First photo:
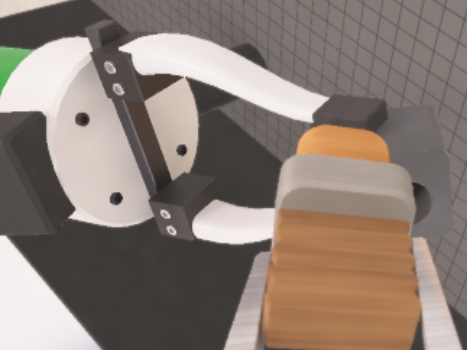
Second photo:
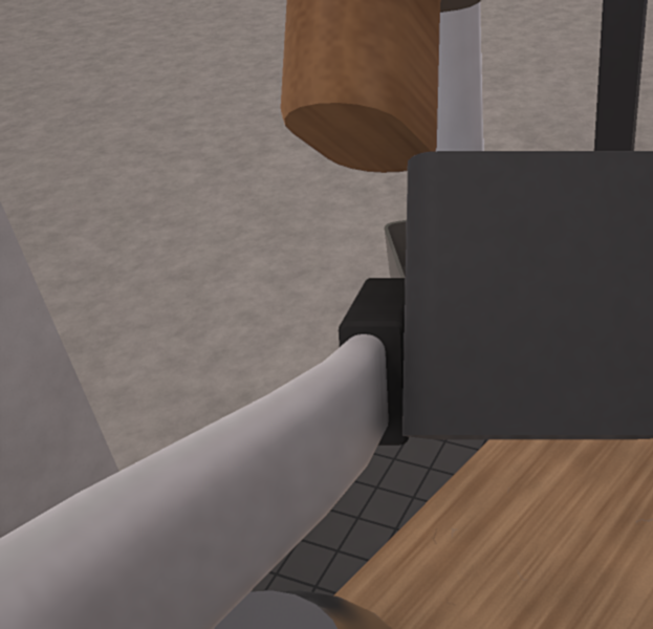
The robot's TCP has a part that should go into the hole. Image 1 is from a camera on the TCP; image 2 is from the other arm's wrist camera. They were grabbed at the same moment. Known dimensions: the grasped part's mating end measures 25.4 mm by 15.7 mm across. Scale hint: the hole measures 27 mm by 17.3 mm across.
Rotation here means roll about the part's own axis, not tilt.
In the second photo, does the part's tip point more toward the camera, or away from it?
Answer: Toward

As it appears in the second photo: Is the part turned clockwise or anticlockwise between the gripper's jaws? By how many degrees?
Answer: 13° anticlockwise

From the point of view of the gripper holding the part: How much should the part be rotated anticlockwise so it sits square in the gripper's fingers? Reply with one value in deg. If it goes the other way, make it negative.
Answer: 13
